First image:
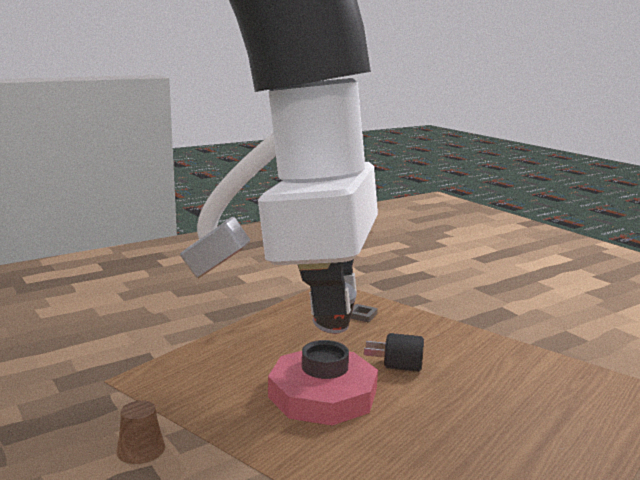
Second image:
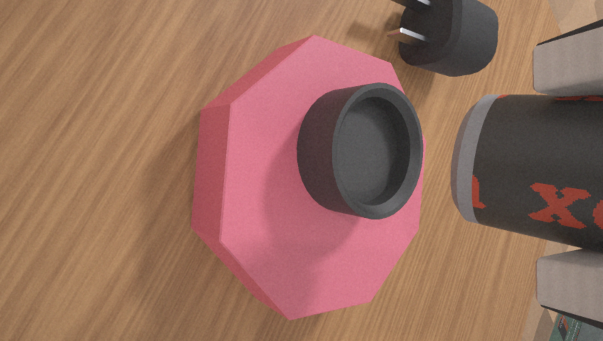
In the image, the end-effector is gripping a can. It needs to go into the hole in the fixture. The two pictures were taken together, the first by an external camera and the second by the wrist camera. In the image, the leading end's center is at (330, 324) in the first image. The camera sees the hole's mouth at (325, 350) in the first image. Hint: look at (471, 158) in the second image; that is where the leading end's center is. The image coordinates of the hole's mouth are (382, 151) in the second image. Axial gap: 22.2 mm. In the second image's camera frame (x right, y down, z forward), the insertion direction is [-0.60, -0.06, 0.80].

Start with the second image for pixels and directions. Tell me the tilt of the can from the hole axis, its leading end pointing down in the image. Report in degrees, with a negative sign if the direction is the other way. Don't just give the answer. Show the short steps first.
Leading end at (471, 158)
20 mm back along its center line: (586, 172)
If it were straight, that would be at (583, 161)
The difference has a component of 10.7 px down in the image
At about 5.62 px/mm, that's 10.7 / 5.62 = 1.9 mm
Its tail end leans asin(1.9 / 20) = 5° that way, so its leading end points up in the image
Final answer: -5
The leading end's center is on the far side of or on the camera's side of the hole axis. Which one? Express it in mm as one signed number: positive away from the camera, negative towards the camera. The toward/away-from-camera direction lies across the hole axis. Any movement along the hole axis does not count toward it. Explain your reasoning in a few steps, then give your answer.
The second image: leading end at (471, 158), hole at (382, 151)
The first image: leading end at (330, 324), hole at (325, 350)
Let g be the gap along the axis, d the offset away from the second image's camera, and s the offset downward in the second image
s ≈ 0.9 mm
In the second image it looks 18.9 mm out along the axis: 0.76 g + 0.65 d = 18.9
In the first image it looks 2.9 mm across the axis (right is positive): 0.99 d - 0.14 s = 2.9
Solving: g = 22.3 mm, d = 3.1 mm
Final answer: 3.1
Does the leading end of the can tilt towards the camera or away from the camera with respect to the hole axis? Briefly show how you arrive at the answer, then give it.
If it were straight, the can would be seen about 62° from end-on
It's seen about 73° from end-on
Its tail end leans 73 - 62 = 11° away from the camera, so its leading end points towards the camera
Final answer: Towards
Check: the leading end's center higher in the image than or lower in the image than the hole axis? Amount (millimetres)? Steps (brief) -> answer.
Leading end at (471, 158), hole at (382, 151)
Gap along the axis ≈ 22.2 mm
Pushed straight in, it lands at (390, 155)
Its miss has a component of 3.4 px down in the image
Scale that way ≈ 3.8 px/mm
Offset = 3.4 / 3.8 = 0.9 mm
Final answer: Lower, 0.9 mm
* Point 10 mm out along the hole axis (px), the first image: (325, 338)
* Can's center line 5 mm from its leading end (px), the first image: (331, 319)
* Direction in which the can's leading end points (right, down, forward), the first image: [-0.18, 0.89, 0.42]
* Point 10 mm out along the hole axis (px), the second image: (415, 152)
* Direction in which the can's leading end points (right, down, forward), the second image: [-0.73, -0.15, 0.67]
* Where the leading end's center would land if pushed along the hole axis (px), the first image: (329, 351)
